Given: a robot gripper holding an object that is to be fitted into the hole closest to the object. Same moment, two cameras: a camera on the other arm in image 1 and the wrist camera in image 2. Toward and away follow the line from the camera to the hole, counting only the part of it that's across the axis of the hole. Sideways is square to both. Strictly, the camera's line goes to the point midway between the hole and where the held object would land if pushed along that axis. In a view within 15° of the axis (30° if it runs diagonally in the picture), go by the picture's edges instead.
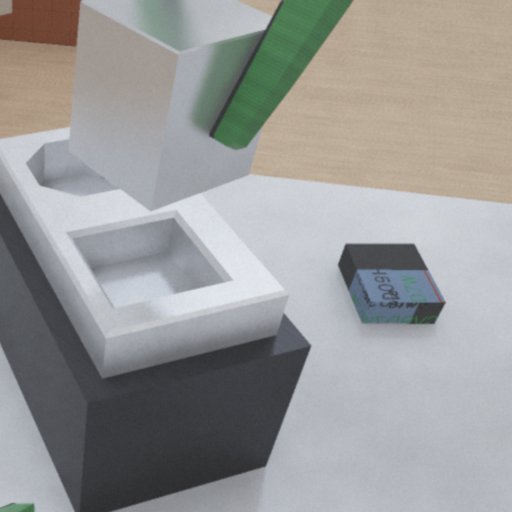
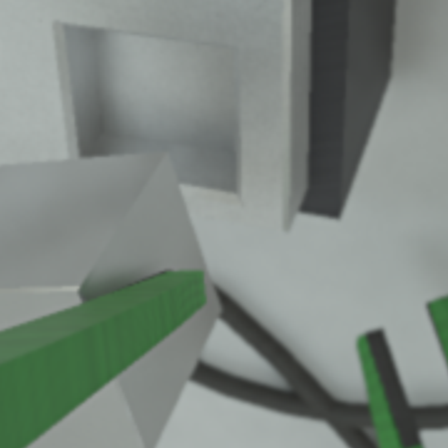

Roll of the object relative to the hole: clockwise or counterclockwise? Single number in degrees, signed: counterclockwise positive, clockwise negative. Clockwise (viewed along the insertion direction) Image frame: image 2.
15.9
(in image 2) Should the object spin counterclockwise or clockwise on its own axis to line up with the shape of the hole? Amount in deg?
clockwise, 15.9 degrees
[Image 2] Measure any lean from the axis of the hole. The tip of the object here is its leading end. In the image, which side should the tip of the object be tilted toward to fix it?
Left
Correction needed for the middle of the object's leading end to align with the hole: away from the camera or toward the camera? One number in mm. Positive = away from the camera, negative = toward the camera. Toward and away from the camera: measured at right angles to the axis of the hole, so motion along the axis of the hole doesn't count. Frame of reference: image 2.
0
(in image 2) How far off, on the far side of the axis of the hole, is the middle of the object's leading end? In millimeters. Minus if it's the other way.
0
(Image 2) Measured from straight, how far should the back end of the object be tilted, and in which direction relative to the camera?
2.5°, away from the camera
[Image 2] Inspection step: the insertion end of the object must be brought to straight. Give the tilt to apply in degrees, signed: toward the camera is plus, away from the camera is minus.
2.5°
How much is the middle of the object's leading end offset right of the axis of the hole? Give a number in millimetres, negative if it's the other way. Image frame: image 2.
5
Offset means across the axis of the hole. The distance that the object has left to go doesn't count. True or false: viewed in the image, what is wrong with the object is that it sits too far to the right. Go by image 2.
True
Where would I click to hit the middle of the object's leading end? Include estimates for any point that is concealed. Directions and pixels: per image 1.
(157, 164)
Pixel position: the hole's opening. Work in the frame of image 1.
(146, 255)
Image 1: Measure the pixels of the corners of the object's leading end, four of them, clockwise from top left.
(70, 153), (162, 124), (245, 176), (150, 211)
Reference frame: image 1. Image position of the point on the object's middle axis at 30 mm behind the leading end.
(182, 24)
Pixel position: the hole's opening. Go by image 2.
(149, 115)
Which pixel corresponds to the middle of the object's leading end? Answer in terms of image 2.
(111, 236)
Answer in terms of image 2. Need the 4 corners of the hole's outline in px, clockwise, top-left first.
(60, 28), (231, 53), (234, 198), (76, 170)
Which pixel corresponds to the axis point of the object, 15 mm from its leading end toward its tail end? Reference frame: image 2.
(72, 296)
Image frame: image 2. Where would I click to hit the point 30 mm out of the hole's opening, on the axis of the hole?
(82, 222)
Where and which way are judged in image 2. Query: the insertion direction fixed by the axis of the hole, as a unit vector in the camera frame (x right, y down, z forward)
[0.31, -0.56, 0.77]
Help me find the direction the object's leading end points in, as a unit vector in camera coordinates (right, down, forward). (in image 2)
[0.32, -0.51, 0.80]
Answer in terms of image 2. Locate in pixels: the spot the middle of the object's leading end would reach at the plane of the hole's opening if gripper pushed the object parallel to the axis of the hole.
(172, 132)
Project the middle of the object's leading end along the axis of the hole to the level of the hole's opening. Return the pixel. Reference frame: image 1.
(143, 267)
